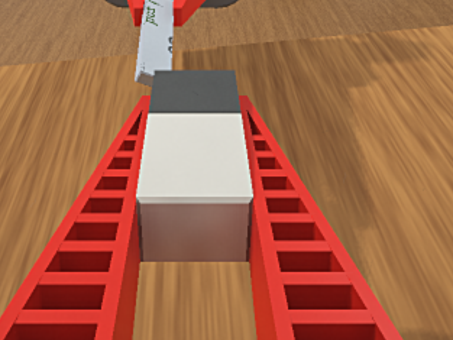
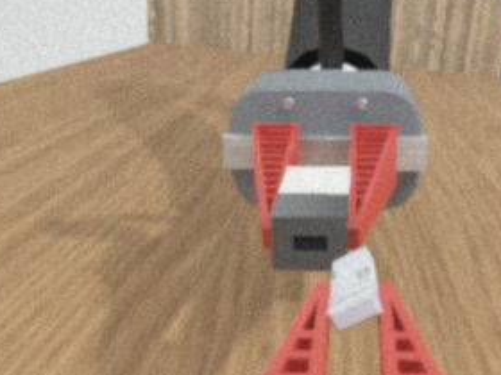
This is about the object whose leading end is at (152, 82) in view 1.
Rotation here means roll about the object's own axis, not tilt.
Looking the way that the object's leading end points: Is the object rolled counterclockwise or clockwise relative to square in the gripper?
Counterclockwise
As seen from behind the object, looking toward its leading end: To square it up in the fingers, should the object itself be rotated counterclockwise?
No
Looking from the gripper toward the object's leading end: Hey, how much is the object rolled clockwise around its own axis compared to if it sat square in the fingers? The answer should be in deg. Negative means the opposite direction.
-26.2
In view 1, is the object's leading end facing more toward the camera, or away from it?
Toward
